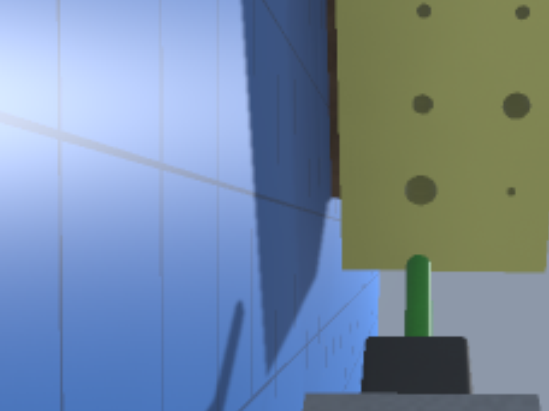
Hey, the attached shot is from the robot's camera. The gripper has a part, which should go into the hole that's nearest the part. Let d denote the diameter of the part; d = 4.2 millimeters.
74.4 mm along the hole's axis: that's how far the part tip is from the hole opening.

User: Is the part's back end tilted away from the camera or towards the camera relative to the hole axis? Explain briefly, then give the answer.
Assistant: If it were straight, the part would be seen about 29° from end-on
It's seen about 33° from end-on
Its back end leans 33 - 29 = 4° away from the camera, so its tip points towards the camera
So: away
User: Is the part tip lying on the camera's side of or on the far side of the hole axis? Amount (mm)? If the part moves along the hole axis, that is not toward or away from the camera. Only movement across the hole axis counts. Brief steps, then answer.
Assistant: Tip at (418, 265), hole at (422, 104)
Gap along the axis ≈ 74.4 mm
Pushed straight in, it lands at (418, 104)
Its miss has a component of 0.5 px towards the camera
Scale that way ≈ 4.25 px/mm
Offset = 0.5 / 4.25 = 0.1 mm
So: 0.1 mm to the camera's side
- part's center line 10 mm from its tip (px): (418, 299)
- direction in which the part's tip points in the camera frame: [0.01, -0.58, 0.81]
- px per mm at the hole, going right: 4.5
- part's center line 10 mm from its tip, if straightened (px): (418, 295)
